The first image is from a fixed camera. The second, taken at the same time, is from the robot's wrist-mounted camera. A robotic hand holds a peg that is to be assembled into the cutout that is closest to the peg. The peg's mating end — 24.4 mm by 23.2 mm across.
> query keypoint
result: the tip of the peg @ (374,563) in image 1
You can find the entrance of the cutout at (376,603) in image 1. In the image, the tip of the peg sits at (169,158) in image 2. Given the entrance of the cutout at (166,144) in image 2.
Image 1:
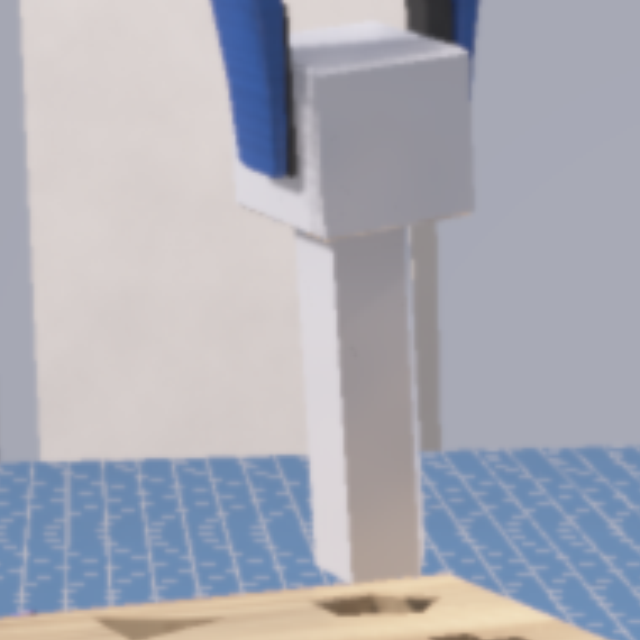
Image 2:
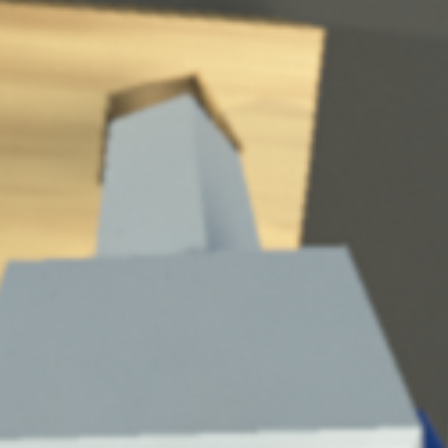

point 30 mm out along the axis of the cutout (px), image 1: (373,468)
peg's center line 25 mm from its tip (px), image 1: (369,456)
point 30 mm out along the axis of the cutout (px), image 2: (190,176)
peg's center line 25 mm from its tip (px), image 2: (172,210)
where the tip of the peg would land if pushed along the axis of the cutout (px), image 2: (163,149)
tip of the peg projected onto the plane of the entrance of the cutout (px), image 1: (375,604)
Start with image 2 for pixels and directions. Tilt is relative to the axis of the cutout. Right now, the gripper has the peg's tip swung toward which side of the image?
Right
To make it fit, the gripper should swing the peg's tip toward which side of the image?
Left
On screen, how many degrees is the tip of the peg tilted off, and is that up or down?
9°, up
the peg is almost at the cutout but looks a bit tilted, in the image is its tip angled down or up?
its tip is angled up.
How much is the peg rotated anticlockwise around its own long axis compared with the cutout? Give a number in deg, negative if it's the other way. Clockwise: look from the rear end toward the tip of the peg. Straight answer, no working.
+9
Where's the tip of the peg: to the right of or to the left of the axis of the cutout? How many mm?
1 mm left
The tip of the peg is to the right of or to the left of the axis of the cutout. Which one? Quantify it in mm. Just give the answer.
1 mm left
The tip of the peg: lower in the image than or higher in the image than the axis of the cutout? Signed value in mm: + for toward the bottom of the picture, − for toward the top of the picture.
+1
